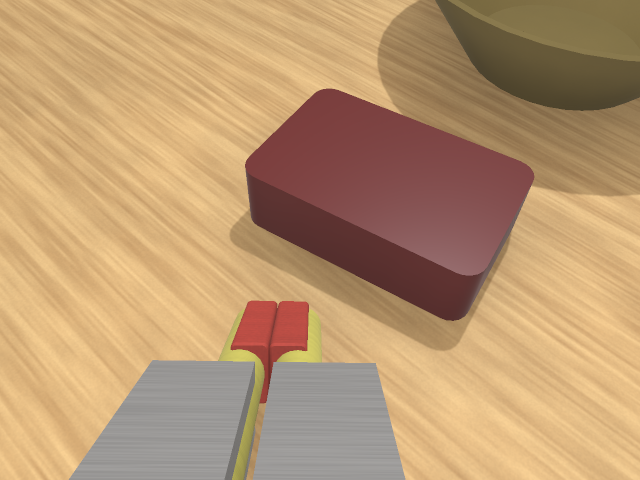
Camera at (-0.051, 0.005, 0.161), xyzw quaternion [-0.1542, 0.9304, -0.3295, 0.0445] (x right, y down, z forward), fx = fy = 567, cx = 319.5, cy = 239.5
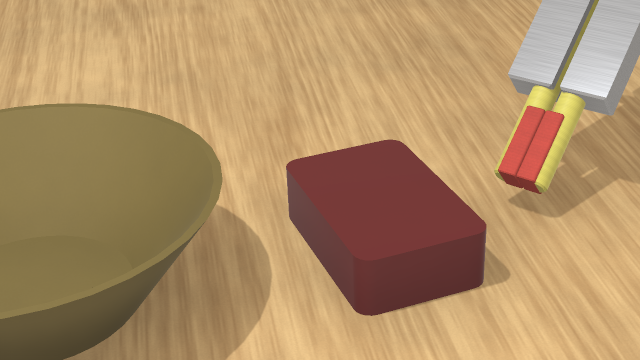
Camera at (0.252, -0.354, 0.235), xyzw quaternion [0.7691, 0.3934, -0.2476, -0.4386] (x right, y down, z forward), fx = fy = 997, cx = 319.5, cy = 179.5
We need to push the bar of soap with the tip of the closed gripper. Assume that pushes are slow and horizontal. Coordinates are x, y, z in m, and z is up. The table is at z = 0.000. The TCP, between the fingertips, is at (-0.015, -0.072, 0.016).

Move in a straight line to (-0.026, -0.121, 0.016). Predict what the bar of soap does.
It slides along with almost no turn.

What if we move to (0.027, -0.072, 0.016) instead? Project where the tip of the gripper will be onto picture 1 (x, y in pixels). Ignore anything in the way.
(148, 286)

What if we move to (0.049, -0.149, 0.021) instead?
(194, 108)

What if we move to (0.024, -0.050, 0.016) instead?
(119, 349)
